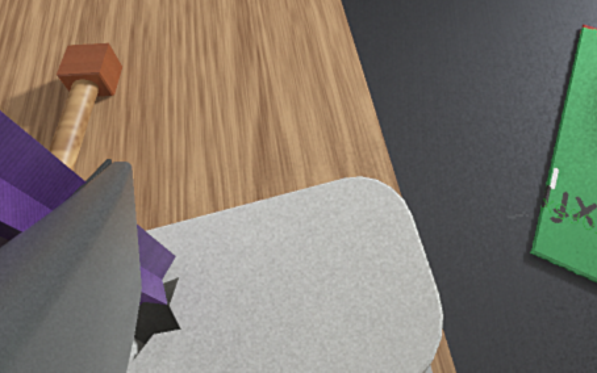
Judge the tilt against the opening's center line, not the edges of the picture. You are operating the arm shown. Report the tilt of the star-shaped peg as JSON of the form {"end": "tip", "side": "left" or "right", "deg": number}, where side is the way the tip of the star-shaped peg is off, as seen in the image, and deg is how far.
{"end": "tip", "side": "left", "deg": 2}
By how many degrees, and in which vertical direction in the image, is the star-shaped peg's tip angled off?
6° up
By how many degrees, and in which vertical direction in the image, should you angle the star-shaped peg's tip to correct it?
6° down
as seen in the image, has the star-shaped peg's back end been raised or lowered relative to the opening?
it's been lowered.
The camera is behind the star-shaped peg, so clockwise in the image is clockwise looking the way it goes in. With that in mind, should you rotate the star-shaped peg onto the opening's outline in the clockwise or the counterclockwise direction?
Rotate it in the counterclockwise direction.
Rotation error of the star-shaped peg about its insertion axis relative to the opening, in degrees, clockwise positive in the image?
+15
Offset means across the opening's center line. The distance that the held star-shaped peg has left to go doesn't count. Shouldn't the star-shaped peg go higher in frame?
No
